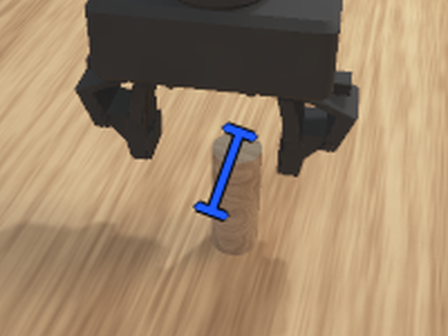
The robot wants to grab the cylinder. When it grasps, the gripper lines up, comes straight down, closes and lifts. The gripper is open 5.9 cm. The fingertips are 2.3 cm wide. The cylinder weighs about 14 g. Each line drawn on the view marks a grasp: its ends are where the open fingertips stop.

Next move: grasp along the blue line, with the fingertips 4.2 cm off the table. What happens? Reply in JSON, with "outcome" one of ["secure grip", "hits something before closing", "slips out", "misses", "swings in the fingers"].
{"outcome": "secure grip"}
